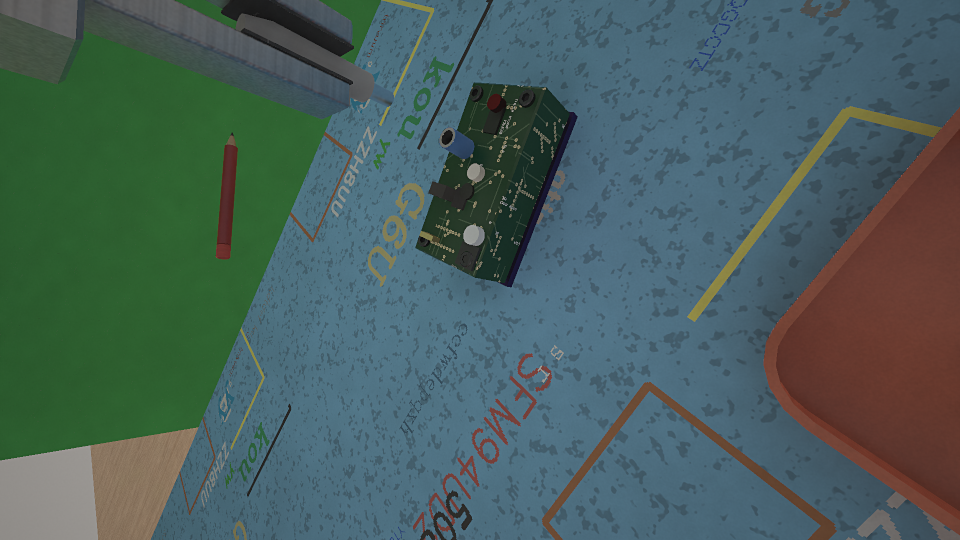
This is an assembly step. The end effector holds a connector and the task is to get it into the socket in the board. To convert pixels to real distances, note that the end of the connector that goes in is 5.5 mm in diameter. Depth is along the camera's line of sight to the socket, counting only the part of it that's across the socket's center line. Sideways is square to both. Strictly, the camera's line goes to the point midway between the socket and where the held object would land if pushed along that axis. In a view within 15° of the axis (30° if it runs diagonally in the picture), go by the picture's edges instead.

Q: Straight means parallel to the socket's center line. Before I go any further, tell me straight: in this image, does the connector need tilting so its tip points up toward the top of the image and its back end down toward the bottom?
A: No

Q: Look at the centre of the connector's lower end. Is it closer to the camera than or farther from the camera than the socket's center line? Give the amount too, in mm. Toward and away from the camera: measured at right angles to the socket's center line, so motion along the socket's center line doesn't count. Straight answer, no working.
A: 12 mm farther

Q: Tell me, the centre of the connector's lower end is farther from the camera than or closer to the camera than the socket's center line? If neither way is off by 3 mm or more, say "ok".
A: Farther

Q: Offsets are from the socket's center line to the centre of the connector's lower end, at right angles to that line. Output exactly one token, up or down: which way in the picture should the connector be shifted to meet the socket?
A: down
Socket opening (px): (447, 137)
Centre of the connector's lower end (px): (390, 100)
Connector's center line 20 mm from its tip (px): (341, 76)
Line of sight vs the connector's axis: 55°
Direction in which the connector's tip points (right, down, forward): [0.61, 0.04, 0.79]
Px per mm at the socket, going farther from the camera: 1.7
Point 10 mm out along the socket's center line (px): (429, 126)

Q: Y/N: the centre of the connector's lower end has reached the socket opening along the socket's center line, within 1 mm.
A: No
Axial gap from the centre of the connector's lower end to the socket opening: 21 mm
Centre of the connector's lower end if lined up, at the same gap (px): (406, 112)
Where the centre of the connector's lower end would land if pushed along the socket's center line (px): (431, 125)
